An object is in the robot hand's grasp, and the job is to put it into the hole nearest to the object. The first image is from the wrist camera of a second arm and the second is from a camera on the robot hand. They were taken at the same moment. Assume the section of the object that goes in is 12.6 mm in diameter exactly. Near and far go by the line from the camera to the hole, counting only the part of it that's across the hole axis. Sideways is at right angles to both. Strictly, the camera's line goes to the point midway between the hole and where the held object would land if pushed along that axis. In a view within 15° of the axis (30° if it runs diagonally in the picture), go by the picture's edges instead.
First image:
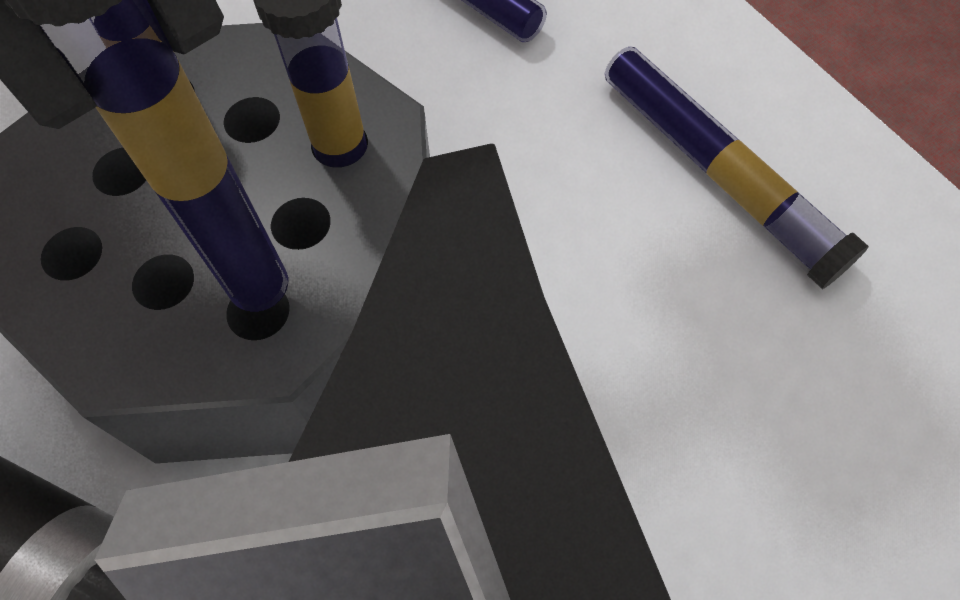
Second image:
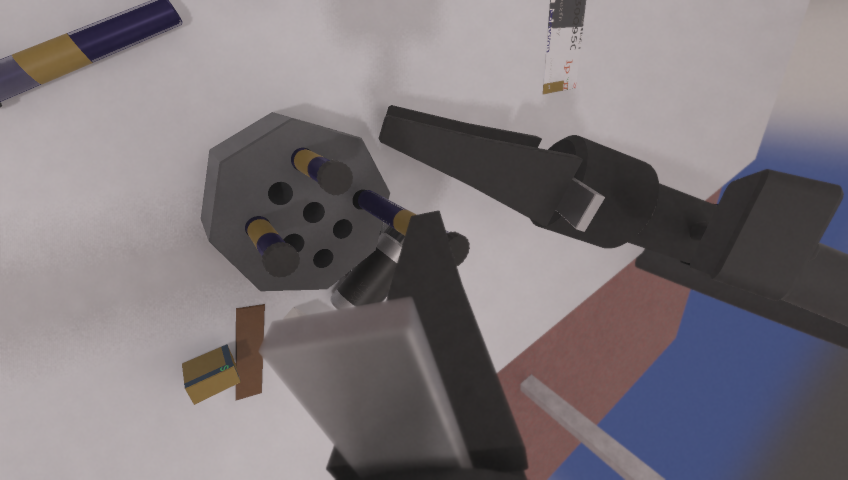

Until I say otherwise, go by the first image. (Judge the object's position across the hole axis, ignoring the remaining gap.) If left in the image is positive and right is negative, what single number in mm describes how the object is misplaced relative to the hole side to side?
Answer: -3 mm
